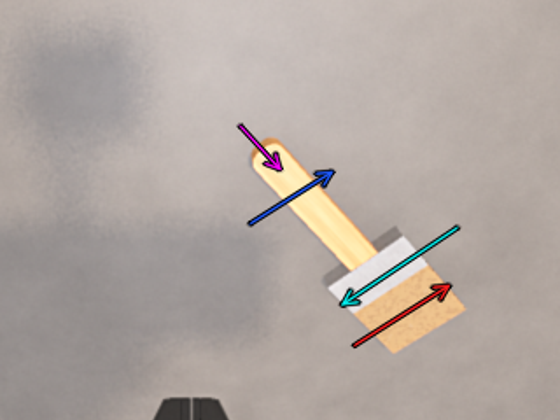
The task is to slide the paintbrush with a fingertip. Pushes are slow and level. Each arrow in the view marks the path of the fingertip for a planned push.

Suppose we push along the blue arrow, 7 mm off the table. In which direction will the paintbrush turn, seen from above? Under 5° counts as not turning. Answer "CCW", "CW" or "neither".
CW

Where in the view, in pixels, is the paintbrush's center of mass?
(366, 262)
